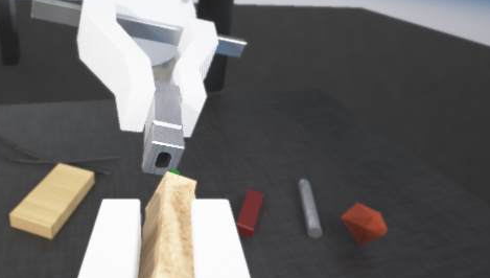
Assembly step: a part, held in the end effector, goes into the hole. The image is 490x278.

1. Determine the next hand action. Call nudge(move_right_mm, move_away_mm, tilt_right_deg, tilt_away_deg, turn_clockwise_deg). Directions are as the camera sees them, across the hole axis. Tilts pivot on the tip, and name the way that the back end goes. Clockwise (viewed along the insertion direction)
nudge(-2.5, -0.1, 5, 3, -7)

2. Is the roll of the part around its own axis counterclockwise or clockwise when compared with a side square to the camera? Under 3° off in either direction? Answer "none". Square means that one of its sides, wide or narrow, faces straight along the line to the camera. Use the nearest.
clockwise

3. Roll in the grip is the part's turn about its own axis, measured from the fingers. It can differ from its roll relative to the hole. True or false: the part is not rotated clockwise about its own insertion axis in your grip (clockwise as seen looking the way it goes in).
False

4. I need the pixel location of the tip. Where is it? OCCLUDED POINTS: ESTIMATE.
[171, 175]

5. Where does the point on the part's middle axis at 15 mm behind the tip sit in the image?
[168, 218]

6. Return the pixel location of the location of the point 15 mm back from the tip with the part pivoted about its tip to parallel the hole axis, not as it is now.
[173, 220]

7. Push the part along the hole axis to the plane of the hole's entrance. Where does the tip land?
[171, 160]

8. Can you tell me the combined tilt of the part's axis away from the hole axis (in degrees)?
6
